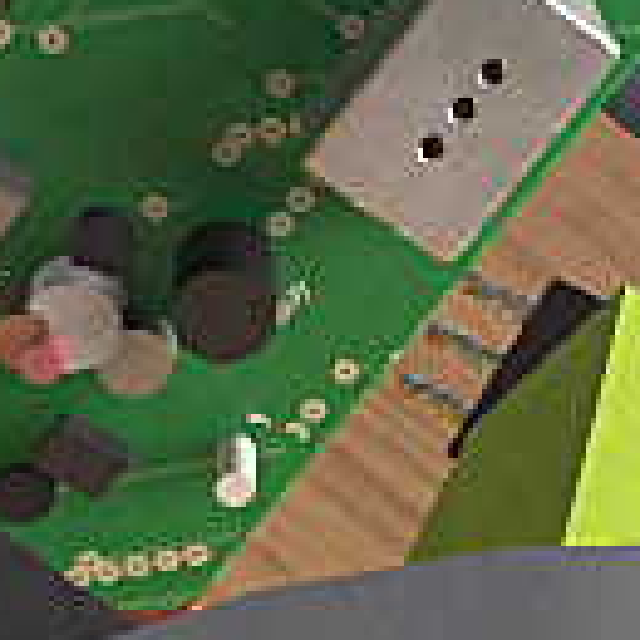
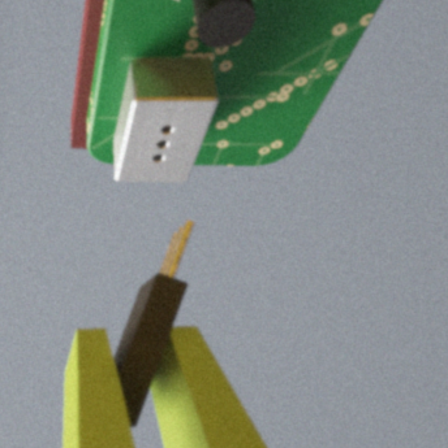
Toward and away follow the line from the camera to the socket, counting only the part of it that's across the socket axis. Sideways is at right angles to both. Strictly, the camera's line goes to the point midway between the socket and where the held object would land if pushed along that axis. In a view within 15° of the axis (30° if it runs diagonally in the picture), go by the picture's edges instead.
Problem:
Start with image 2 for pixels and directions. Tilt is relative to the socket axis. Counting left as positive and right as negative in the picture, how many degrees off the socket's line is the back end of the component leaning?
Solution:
23.4°
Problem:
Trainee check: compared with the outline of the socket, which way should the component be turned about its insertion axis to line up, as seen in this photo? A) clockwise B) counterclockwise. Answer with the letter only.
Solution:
B
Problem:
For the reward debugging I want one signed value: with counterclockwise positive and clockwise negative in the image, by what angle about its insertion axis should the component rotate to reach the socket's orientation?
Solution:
3.7°
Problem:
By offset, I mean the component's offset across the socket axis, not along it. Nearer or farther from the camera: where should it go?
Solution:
farther
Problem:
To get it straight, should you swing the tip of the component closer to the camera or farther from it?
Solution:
farther
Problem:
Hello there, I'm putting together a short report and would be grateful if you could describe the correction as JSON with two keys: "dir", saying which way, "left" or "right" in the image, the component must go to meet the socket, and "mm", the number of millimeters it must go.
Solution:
{"dir": "left", "mm": 1.9}
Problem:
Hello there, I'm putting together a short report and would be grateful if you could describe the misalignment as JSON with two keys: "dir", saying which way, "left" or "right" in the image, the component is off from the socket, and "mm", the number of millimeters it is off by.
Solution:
{"dir": "right", "mm": 1.9}
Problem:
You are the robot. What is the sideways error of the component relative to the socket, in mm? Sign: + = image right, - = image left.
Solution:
+1.9 mm
